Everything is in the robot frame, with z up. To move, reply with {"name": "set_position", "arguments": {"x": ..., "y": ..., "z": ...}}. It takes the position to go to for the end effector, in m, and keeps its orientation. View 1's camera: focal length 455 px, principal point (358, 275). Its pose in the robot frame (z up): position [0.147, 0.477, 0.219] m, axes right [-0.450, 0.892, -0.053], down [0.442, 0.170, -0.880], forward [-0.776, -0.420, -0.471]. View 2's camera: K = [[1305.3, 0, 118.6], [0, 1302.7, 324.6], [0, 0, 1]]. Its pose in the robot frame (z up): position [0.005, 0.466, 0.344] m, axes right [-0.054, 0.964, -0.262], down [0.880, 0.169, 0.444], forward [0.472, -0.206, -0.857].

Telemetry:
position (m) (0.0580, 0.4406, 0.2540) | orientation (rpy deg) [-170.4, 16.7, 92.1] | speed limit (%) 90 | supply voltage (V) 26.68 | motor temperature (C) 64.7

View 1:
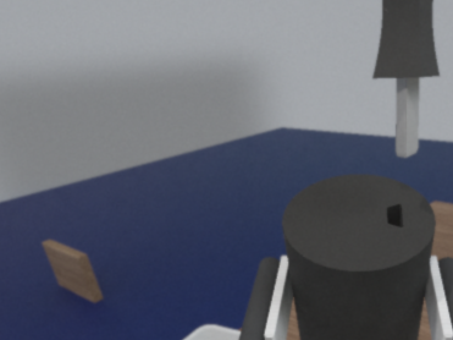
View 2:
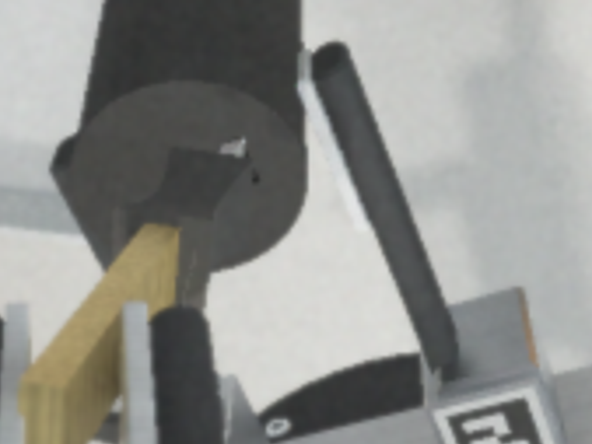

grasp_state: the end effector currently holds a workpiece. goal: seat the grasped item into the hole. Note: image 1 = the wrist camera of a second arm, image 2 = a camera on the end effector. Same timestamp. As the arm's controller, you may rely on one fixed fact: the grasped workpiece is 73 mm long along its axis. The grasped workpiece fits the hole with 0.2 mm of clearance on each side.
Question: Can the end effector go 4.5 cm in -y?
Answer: {"name": "set_position", "arguments": {"x": 0.0580, "y": 0.3956, "z": 0.2540}}
